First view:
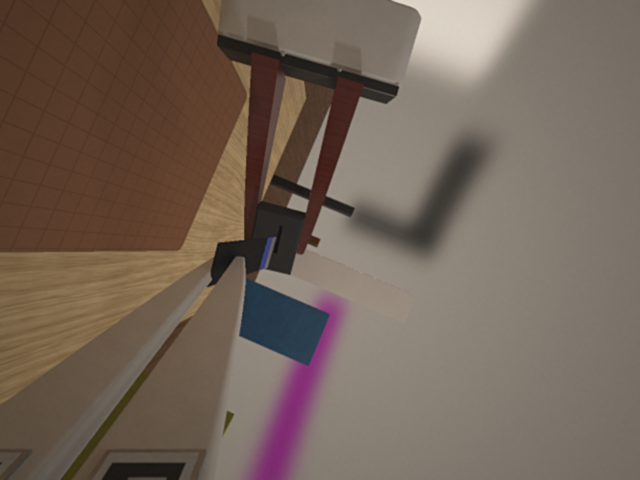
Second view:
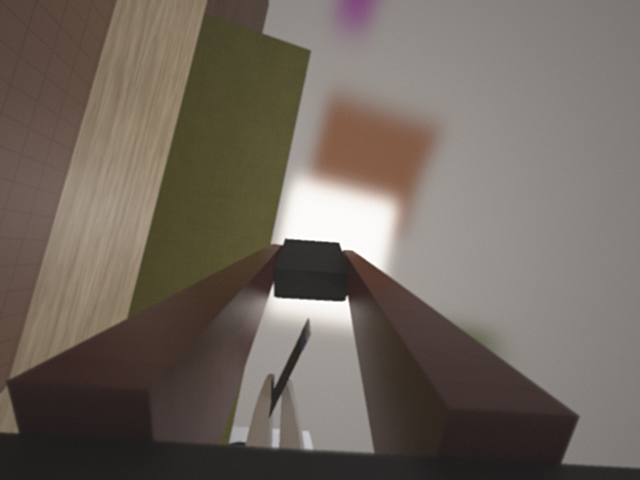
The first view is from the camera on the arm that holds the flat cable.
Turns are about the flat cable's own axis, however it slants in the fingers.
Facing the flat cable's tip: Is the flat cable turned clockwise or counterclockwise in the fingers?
Counterclockwise

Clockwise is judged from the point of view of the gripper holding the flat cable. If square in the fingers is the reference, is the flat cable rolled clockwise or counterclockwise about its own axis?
Clockwise

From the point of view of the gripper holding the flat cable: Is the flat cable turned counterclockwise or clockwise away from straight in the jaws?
Clockwise

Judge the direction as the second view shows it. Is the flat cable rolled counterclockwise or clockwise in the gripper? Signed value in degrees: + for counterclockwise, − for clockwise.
18
